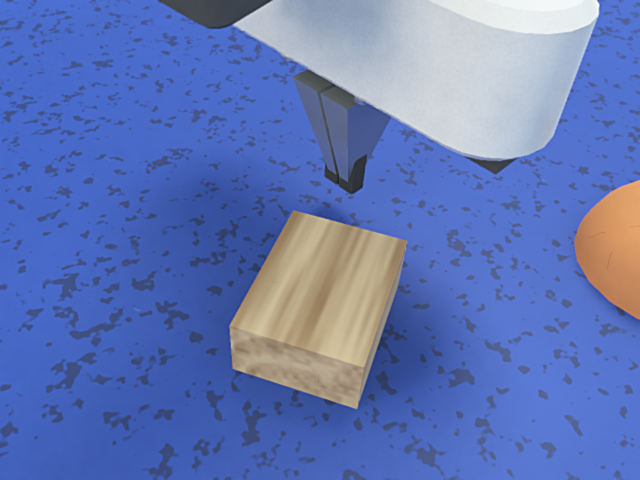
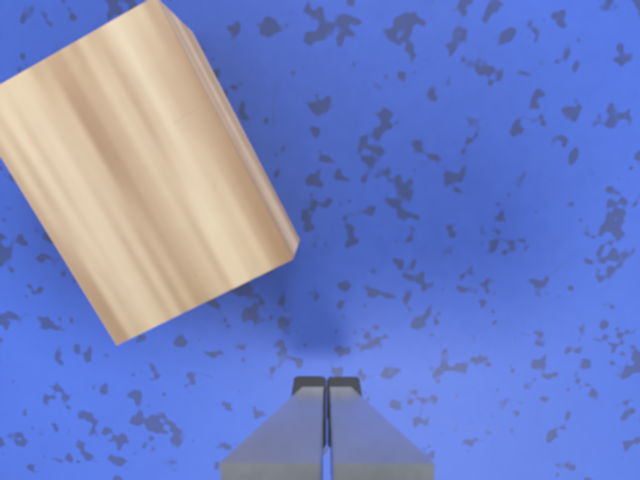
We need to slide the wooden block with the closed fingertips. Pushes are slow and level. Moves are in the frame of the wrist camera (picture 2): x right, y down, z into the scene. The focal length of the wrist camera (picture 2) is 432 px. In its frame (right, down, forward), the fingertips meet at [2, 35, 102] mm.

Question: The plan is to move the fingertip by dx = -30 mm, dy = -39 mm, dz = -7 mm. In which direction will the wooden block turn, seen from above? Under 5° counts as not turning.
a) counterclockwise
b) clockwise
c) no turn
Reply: c

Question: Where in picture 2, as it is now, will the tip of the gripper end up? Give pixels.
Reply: [193, 224]

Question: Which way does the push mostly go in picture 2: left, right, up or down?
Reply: up
